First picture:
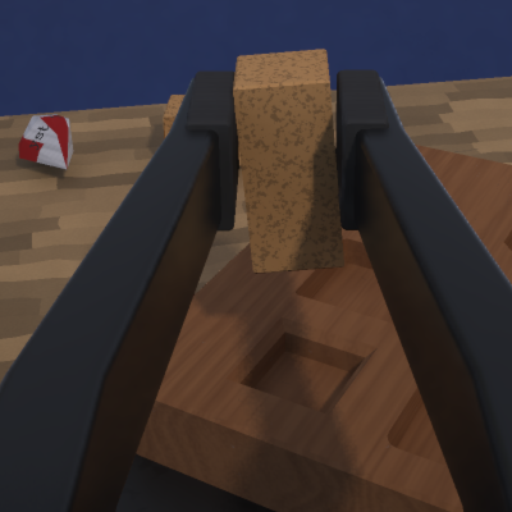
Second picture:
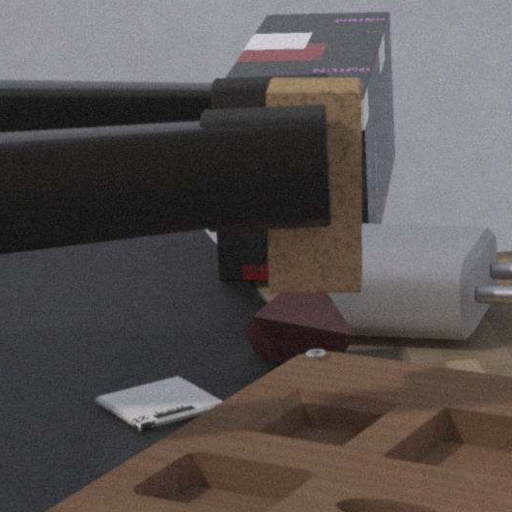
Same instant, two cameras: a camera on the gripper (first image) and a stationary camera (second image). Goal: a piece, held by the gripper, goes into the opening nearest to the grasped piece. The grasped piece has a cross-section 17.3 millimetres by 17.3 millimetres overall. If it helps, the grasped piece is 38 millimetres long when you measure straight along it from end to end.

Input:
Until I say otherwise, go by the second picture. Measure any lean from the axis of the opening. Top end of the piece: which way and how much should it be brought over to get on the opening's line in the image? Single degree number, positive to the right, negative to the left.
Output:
-2°
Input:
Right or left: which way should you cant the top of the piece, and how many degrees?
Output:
Left, 2 degrees
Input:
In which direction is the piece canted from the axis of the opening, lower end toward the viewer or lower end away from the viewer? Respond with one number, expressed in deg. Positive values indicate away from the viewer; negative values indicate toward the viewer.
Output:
-4
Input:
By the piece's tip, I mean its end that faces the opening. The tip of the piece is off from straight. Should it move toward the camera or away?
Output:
away
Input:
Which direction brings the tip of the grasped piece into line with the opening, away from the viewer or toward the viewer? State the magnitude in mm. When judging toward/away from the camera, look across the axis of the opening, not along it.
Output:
0 mm
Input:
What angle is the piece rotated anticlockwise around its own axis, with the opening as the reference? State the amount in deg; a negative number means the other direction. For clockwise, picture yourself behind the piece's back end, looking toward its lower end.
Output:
29
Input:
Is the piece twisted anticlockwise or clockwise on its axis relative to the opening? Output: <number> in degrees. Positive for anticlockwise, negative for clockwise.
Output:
29
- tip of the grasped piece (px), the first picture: (298, 248)
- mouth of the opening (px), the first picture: (303, 362)
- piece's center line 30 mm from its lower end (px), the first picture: (285, 108)
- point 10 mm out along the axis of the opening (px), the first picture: (302, 322)
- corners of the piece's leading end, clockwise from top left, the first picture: (258, 231), (338, 225), (342, 267), (256, 273)
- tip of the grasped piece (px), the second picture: (316, 282)
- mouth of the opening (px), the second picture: (319, 416)
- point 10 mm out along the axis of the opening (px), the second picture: (317, 367)
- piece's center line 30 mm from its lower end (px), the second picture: (315, 127)
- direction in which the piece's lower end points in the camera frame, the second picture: [-0.01, 0.98, 0.18]
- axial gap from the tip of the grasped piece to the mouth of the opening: 27 mm
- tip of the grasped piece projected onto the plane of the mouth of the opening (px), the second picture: (323, 414)
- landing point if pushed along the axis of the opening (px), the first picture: (300, 360)
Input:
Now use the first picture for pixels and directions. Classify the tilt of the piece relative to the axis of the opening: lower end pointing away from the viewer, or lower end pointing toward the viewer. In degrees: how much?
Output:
toward, 2 degrees
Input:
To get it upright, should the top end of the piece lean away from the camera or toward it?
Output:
toward
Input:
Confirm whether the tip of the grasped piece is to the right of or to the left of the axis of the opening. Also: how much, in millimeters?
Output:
left, 1 mm
